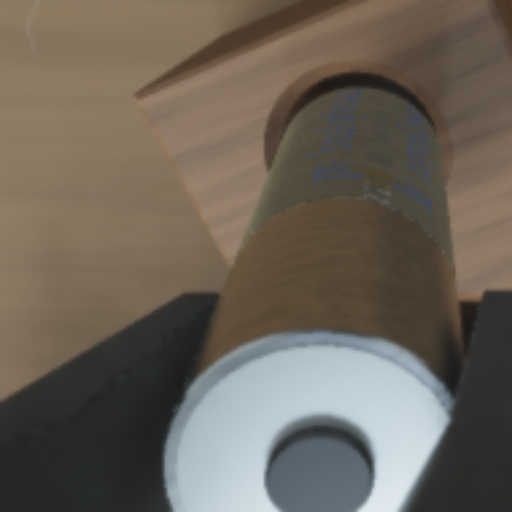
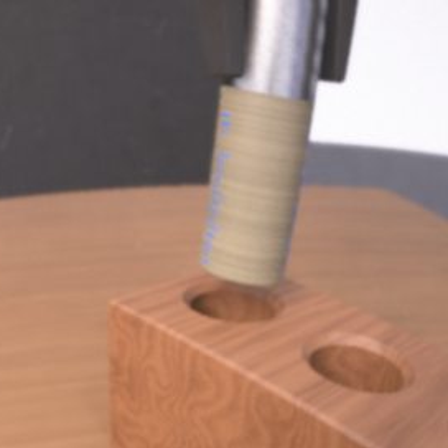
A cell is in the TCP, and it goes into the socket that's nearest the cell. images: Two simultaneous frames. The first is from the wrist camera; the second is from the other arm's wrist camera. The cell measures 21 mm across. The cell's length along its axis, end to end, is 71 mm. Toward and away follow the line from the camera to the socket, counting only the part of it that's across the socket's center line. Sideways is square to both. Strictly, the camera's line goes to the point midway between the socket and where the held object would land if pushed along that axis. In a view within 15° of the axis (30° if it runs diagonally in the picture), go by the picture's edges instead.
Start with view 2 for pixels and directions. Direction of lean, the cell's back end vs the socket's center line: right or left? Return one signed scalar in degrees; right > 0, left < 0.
5
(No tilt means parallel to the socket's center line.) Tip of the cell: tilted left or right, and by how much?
Left by 5°
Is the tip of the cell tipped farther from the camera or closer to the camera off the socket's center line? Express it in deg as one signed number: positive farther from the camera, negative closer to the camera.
-3
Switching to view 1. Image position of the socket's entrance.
[358, 152]
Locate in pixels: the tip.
[362, 165]
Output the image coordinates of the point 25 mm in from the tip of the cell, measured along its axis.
[352, 234]
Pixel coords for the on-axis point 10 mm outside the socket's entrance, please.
[346, 175]
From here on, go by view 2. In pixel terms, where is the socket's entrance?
[233, 300]
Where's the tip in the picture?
[241, 270]
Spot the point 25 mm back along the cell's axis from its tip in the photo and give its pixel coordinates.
[258, 170]
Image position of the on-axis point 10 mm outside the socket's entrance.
[236, 262]
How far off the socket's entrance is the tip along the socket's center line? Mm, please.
7.5 mm
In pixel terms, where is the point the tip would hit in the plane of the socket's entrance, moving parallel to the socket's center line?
[238, 298]
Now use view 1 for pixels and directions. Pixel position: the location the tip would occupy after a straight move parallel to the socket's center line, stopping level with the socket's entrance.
[370, 149]
